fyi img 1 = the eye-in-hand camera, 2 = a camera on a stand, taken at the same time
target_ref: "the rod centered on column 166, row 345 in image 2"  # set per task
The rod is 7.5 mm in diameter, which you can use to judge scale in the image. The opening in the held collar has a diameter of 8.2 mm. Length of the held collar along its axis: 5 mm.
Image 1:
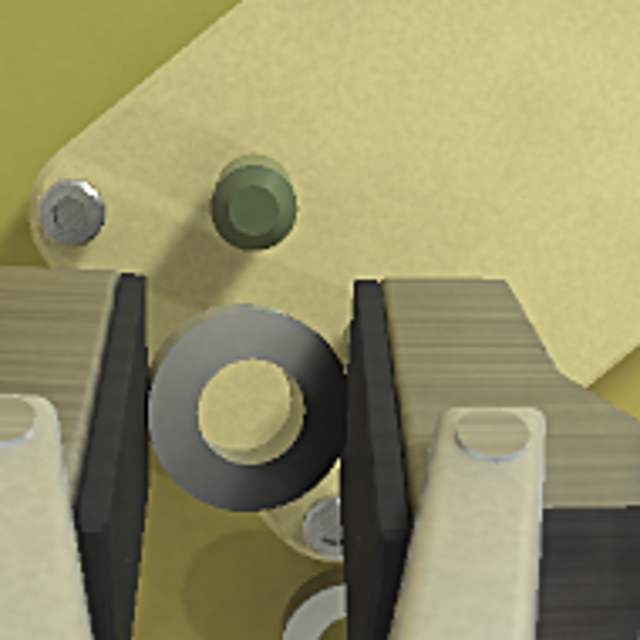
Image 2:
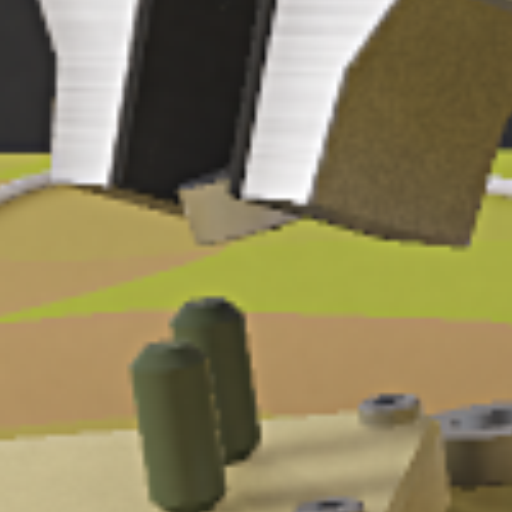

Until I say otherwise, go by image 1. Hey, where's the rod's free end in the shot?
(253, 210)
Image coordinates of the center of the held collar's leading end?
(240, 400)
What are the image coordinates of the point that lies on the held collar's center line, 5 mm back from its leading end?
(250, 411)
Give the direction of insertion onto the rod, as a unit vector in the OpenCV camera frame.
[0.01, -0.06, 1.00]
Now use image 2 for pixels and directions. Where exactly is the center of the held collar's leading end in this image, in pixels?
(274, 220)
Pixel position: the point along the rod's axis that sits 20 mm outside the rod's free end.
(133, 126)
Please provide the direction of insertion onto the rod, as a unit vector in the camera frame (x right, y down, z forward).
[0.10, 0.91, 0.40]
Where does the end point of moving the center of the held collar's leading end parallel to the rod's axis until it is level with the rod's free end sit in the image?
(286, 312)
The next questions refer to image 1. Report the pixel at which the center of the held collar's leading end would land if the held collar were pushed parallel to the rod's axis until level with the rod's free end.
(241, 374)
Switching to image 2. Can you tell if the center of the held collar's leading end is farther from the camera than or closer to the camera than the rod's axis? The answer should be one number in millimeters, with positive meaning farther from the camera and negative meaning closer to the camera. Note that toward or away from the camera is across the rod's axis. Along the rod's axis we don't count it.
8.1
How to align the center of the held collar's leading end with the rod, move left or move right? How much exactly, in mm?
left, 11.7 mm
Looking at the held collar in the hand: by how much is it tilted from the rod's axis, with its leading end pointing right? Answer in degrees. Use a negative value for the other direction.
10
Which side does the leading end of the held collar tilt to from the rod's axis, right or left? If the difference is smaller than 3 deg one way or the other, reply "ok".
right
